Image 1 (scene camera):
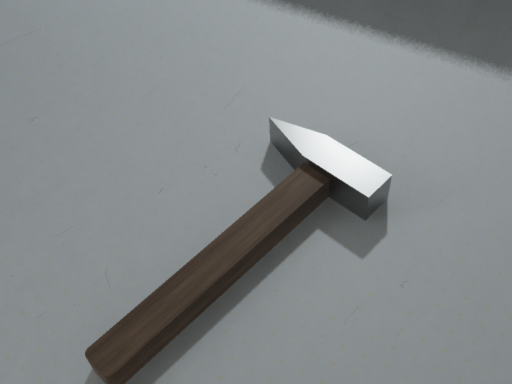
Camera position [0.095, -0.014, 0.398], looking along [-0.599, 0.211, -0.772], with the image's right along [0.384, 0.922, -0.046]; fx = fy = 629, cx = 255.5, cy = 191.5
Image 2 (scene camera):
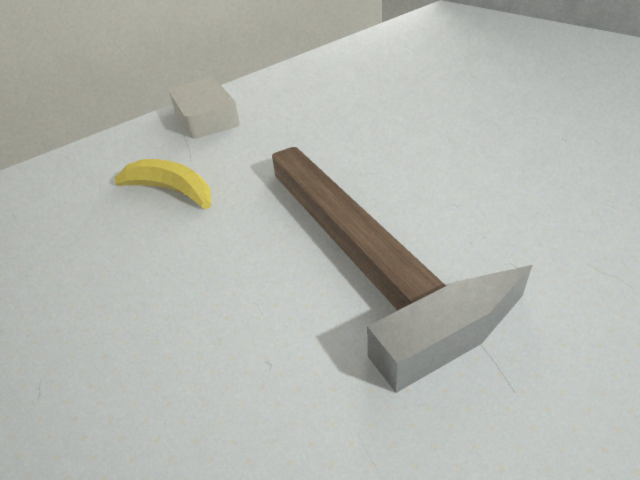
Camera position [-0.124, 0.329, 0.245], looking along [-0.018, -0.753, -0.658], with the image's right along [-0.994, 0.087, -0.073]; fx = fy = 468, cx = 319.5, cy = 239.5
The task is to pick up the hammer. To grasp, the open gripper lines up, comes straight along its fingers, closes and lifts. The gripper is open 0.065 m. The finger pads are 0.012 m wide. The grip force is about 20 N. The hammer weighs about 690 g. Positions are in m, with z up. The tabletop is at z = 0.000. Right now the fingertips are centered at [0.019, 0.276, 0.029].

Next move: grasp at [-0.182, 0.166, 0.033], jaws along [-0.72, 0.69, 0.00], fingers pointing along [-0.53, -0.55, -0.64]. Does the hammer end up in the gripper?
No.
